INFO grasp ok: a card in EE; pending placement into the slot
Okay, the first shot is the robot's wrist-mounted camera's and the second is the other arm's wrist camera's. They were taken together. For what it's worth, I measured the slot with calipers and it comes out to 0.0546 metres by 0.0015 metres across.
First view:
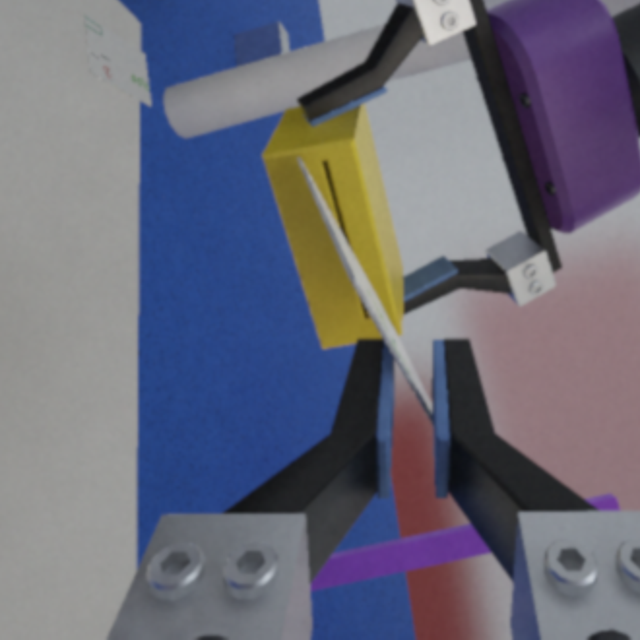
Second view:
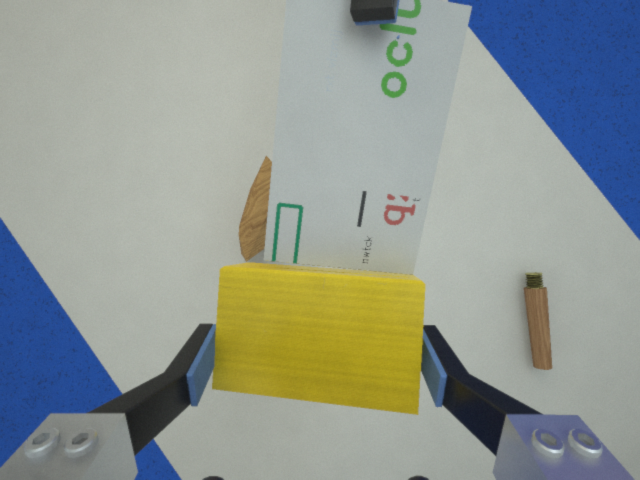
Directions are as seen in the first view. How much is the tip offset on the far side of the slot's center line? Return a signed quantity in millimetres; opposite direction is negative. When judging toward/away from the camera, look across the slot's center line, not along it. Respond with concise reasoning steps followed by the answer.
The first view: tip at (342, 236), slot at (346, 244)
The second view: tip at (339, 267), slot at (328, 271)
Let g be the gap along the axis, d the offset away from the first view's camera, and s the offset to the right in the first view
s ≈ -1.6 mm
In the first view it looks -2.1 mm out along the axis: 0.51 g + 0.86 d + 0.01 s = -2.1
In the second view it looks 1.6 mm out along the axis: 1.0 g + 0.04 d - 0.08 s = 1.6
Solving: g = 1.6 mm, d = -3.4 mm
Answer: -3.4
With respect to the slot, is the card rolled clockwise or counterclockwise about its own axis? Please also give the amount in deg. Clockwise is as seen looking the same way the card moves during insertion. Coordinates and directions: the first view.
counterclockwise, 13°
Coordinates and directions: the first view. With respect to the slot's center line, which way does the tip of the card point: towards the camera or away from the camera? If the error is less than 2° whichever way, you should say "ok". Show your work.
Tip at (342, 236)
50 mm back along its center line: (378, 311)
If it were straight, that would be at (322, 348)
The difference has a component of 37.6 px towards the camera
At about 3.71 px/mm, that's 37.6 / 3.71 = 10.1 mm
Its rear end leans asin(10.1 / 50) = 12° that way, so its tip points away from the camera
Answer: away
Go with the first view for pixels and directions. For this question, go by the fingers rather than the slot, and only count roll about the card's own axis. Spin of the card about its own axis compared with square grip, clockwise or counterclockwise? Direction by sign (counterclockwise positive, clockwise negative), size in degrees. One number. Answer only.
26
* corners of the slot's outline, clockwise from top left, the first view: (322, 164), (327, 163), (368, 316), (363, 317)
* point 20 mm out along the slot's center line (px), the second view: (332, 215)
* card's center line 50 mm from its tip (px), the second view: (362, 121)
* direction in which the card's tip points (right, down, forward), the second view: [-0.13, 0.95, 0.27]
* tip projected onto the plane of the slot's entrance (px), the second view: (339, 272)
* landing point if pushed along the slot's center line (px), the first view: (342, 233)
